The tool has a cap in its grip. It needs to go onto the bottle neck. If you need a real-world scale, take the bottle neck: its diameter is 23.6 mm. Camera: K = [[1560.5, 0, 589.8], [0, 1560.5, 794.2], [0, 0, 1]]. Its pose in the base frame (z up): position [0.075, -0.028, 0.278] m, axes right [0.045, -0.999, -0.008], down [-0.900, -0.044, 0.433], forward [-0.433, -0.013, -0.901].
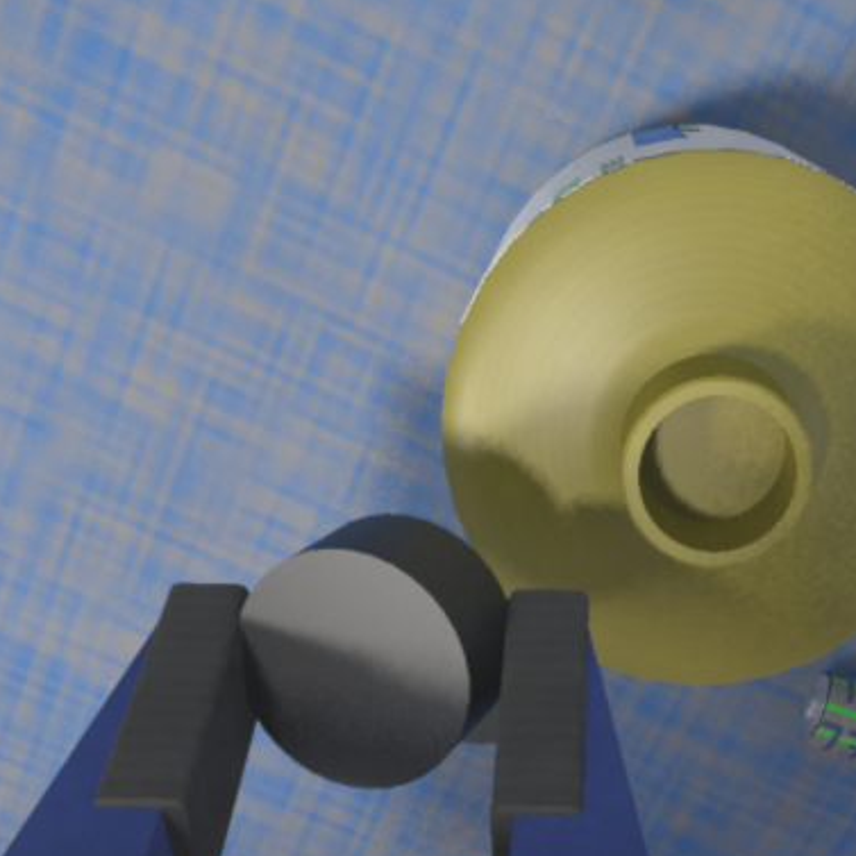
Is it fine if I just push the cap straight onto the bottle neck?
Not yet. Tilt the cap's tail end 16.5° to the right, pivoting on its leading end. Shift the cap 36 mm to the right and 19 mm toward the viewer. Then slide it straight on.
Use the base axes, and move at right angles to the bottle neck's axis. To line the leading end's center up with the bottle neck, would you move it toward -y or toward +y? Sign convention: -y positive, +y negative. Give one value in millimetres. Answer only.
37
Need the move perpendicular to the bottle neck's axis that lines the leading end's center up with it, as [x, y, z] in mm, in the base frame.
[17.4, -36.7, 0.0]
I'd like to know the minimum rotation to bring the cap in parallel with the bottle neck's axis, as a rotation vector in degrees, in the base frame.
[17, 0, 0]
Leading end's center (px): (405, 629)
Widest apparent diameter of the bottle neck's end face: 188 px
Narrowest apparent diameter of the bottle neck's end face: 181 px
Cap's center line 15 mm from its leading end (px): (352, 671)
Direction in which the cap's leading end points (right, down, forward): [0.29, -0.41, 0.87]
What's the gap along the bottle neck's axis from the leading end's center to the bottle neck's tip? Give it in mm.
Can't tell exactly when looking along the axis: probably 5 to 26 mm. A look from the side would help.
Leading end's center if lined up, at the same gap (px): (724, 500)
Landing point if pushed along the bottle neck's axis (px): (415, 597)
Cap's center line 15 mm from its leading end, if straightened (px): (389, 674)
